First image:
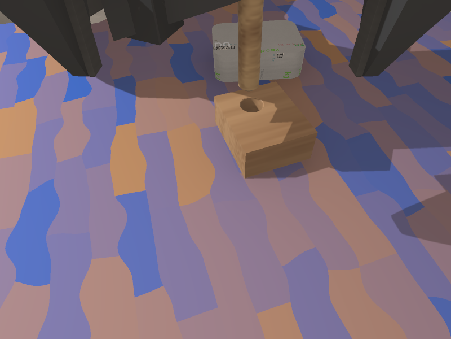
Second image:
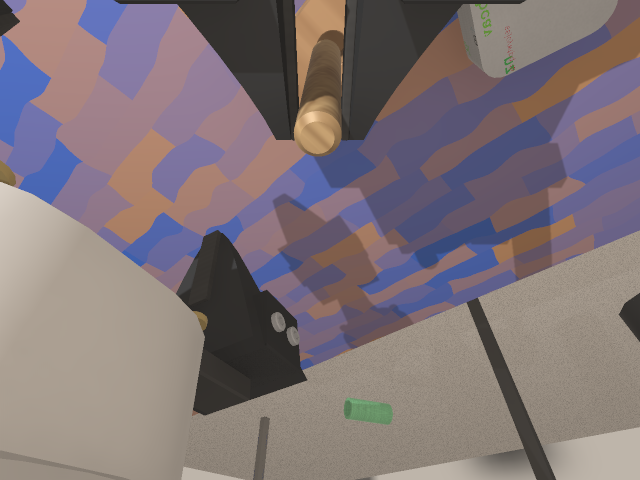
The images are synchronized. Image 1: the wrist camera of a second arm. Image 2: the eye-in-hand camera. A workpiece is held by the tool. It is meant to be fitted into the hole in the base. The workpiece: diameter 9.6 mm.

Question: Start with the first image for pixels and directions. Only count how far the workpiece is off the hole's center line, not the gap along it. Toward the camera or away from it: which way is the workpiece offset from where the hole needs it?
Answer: Toward

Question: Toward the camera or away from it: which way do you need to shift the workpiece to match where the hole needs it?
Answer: Away

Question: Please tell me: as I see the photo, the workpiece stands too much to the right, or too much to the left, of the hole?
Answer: Too much to the left

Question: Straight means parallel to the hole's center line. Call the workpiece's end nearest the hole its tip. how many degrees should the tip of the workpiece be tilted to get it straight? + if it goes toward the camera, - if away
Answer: +2°
